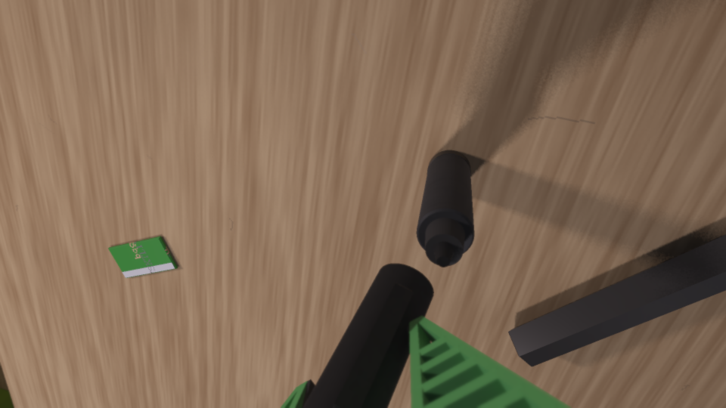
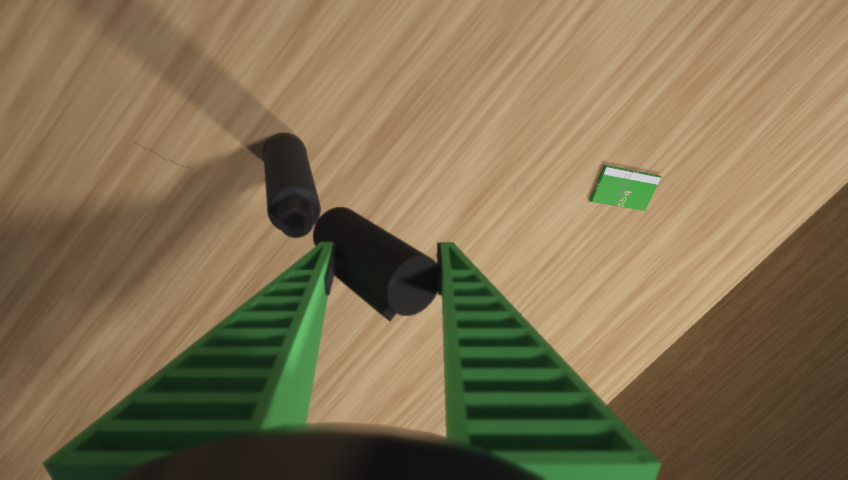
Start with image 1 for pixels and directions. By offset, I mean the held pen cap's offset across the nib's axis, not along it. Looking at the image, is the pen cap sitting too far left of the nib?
Yes
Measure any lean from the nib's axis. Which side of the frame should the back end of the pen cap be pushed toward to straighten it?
Right
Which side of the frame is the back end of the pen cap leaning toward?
Left
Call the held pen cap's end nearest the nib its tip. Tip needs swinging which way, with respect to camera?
Away from the camera.
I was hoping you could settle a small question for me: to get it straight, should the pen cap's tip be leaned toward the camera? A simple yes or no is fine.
No
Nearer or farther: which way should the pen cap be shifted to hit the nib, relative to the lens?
Nearer
